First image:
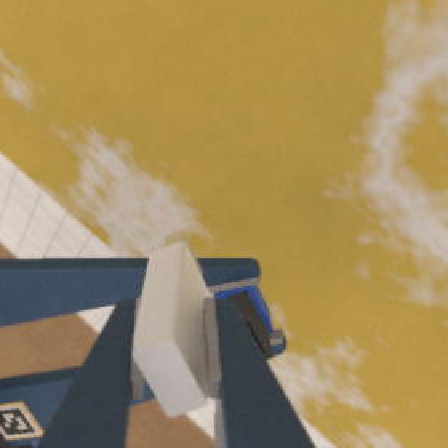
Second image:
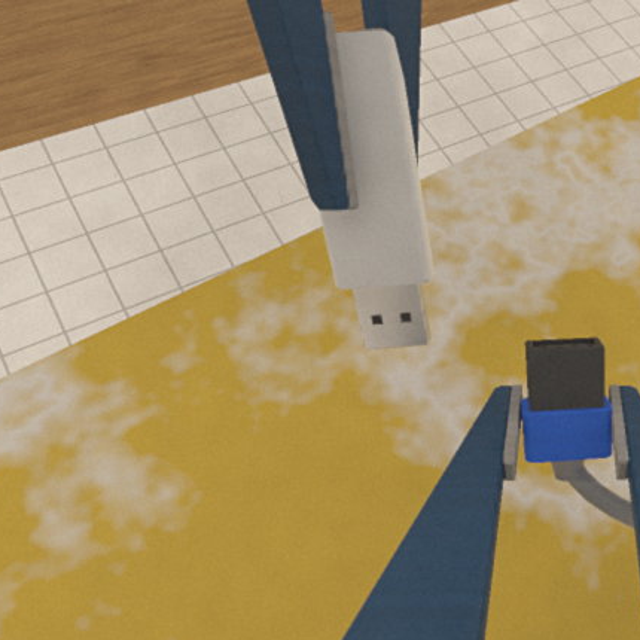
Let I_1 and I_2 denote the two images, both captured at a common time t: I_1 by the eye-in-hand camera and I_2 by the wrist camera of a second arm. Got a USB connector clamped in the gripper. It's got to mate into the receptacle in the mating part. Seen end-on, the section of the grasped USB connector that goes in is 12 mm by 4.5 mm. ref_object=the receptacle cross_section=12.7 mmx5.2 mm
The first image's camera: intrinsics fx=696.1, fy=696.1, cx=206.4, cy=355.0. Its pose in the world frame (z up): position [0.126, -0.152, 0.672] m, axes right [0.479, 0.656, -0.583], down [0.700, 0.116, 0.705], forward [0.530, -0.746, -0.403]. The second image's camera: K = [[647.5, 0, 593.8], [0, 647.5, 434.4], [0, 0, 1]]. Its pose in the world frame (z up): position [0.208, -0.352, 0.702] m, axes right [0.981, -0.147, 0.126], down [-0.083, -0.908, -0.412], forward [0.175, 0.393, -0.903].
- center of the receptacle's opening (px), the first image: (248, 343)
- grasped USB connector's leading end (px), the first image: (184, 253)
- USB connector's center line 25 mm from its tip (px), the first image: (178, 306)
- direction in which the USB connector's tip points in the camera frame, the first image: [0.02, -0.56, 0.83]
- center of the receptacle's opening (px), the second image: (564, 342)
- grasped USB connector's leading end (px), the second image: (399, 344)
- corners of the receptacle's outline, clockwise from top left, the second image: (532, 341), (593, 338), (596, 344), (533, 347)
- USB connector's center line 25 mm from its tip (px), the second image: (373, 208)
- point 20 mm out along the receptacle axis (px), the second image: (560, 241)
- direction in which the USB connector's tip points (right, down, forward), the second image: [0.06, 0.91, 0.42]
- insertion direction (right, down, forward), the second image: [0.01, 0.93, 0.38]
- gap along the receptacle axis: 1.8 mm
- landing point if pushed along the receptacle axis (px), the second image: (400, 354)
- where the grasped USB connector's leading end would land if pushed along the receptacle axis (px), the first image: (184, 249)

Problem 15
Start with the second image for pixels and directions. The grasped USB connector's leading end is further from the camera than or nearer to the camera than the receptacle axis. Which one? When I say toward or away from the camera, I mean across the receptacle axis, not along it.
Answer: nearer

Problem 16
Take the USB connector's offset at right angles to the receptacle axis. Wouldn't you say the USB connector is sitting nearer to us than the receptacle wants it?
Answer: Yes

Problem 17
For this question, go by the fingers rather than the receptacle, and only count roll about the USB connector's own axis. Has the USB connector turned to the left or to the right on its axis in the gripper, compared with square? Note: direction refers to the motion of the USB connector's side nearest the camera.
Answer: right

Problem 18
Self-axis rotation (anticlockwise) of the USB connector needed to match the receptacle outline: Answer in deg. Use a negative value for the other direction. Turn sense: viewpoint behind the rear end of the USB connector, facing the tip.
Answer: 3

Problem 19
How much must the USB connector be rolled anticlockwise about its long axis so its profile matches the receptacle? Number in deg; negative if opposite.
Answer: 3

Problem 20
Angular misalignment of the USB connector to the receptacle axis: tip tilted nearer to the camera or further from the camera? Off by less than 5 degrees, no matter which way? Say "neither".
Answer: neither

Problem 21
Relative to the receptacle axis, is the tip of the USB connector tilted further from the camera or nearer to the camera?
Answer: further
